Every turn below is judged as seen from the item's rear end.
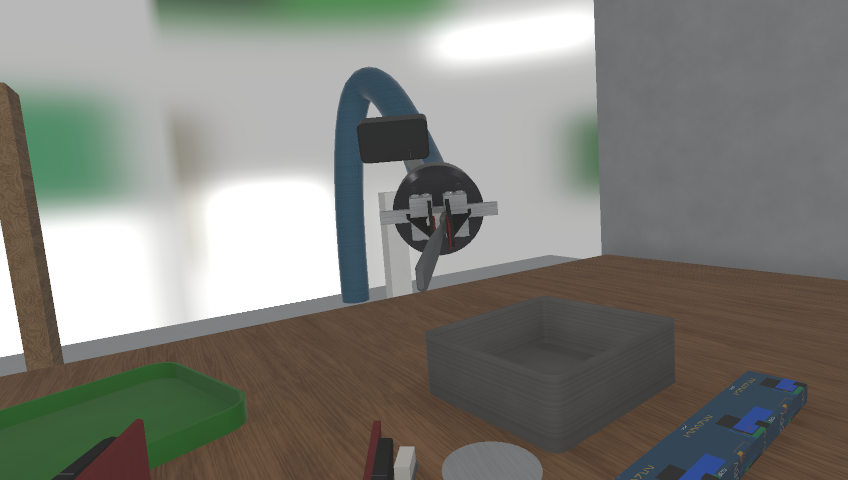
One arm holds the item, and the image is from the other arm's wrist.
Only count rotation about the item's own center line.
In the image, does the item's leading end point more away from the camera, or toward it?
toward
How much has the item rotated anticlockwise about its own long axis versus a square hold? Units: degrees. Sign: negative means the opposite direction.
0
